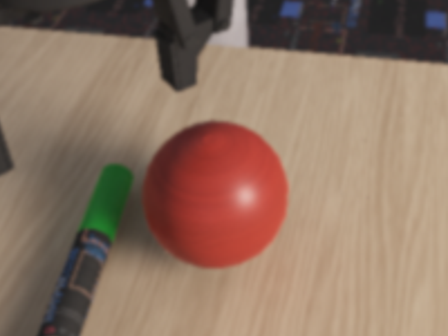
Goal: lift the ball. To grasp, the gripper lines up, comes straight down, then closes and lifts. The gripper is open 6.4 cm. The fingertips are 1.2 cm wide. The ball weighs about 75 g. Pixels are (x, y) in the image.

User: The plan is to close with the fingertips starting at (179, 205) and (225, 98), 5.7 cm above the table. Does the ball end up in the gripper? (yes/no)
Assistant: no
